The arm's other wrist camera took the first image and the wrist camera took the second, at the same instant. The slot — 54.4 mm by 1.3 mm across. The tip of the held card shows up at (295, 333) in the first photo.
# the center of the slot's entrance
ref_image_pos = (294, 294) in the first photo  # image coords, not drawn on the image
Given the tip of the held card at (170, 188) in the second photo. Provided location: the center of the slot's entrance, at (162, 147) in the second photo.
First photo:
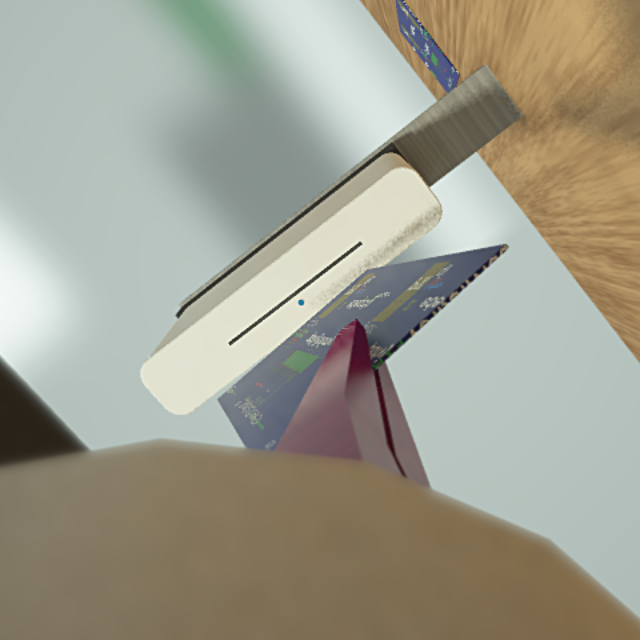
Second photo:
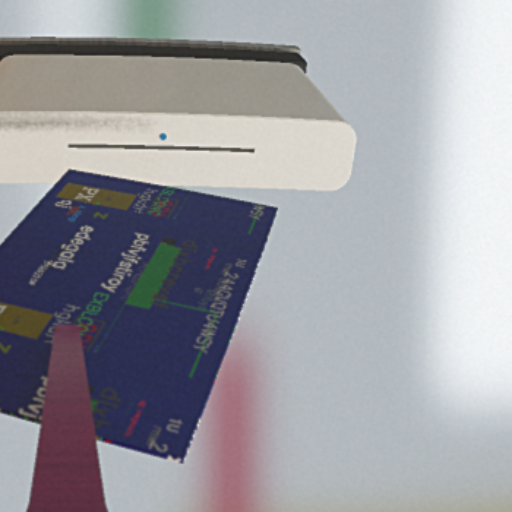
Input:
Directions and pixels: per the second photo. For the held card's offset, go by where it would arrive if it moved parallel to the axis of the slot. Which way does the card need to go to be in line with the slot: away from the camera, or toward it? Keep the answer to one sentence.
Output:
It needs to go away from the camera.
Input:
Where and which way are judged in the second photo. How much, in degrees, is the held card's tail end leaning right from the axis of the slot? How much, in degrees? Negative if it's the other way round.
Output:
-21.1
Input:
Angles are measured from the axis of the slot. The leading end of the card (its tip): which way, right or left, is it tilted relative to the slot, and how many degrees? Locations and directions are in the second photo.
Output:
Right, 21.1°
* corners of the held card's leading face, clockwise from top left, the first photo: (221, 395), (363, 272), (365, 274), (223, 398)
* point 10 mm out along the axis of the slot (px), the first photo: (292, 302)
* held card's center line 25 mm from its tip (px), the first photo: (313, 337)
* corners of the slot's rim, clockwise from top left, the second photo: (71, 143), (251, 148), (251, 152), (71, 148)
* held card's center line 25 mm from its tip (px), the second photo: (139, 236)
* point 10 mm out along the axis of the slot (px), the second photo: (165, 160)
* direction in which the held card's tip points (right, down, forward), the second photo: [0.38, -0.55, 0.75]
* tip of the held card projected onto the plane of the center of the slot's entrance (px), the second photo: (159, 137)
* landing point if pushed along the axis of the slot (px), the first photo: (302, 299)
